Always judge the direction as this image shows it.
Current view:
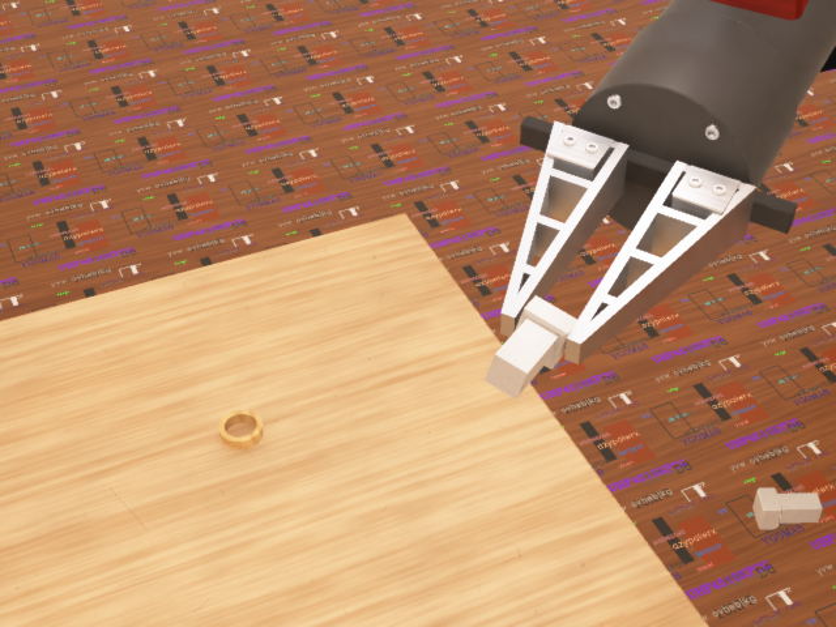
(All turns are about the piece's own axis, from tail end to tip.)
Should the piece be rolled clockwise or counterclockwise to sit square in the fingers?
Counterclockwise
